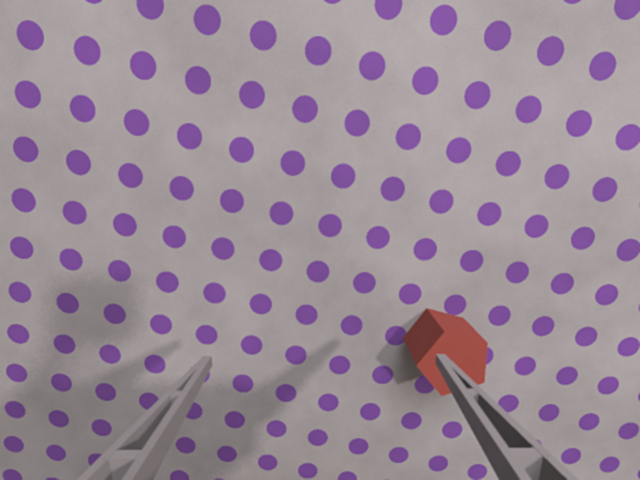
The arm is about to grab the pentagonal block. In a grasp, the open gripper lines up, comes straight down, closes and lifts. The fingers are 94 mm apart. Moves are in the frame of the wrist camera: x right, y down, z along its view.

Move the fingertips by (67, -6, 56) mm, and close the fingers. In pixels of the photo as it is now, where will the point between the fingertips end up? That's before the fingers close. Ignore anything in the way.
(433, 313)

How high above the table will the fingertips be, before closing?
9 mm

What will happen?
A finger catches its edge, and pushes it aside.

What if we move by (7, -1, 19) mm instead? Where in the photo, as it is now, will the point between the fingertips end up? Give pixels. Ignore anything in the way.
(337, 342)
